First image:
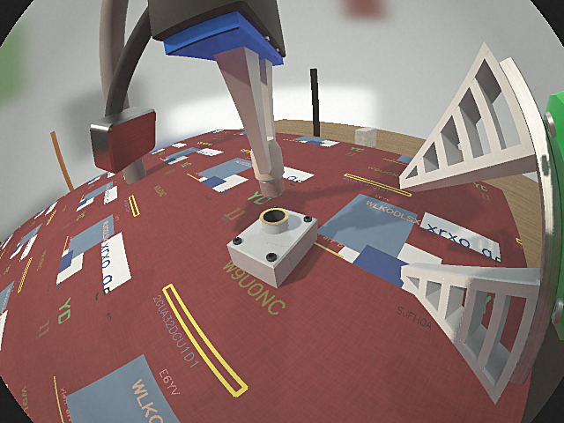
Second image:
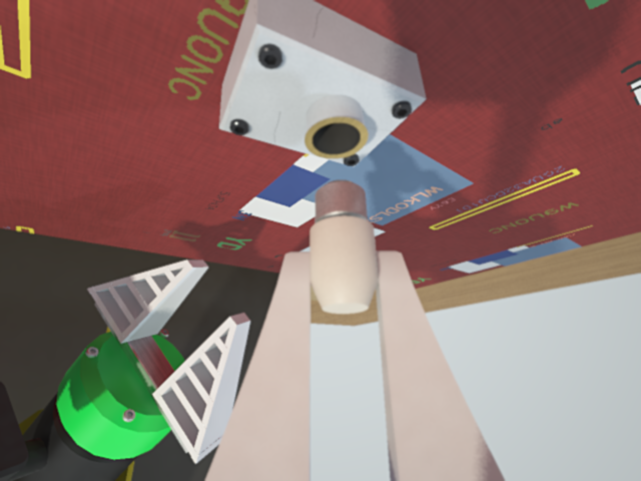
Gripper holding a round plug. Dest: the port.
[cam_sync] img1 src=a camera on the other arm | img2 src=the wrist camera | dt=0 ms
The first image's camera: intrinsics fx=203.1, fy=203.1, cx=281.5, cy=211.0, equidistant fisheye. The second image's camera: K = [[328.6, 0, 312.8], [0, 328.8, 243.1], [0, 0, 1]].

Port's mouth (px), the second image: (336, 139)

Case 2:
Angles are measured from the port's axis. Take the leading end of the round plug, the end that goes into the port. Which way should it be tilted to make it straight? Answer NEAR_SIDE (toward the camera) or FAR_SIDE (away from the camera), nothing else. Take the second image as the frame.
NEAR_SIDE

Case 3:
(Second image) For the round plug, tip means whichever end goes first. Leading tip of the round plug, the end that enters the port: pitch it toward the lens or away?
Toward the lens
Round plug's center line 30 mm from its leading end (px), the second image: (344, 286)
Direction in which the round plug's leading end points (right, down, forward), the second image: [0.00, -0.91, 0.41]

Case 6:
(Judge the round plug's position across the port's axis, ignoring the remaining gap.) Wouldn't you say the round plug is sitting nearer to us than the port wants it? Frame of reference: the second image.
No

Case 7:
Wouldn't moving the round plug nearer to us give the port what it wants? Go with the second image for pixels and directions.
Yes
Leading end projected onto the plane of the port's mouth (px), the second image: (335, 142)
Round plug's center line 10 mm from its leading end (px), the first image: (270, 179)
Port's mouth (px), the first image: (274, 215)
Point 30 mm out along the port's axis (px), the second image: (343, 226)
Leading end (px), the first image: (273, 193)
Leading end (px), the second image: (339, 189)
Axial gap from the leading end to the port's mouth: 17 mm

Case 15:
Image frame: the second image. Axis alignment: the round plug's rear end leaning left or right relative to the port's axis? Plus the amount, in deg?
Left, 2°

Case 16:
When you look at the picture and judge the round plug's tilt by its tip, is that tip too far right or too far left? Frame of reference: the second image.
The tip is too far right.
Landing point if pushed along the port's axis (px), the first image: (276, 215)

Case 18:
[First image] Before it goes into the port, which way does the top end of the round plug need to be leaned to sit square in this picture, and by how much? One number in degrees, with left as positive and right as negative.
-4°

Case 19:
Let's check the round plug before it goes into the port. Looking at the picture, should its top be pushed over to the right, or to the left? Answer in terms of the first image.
Right
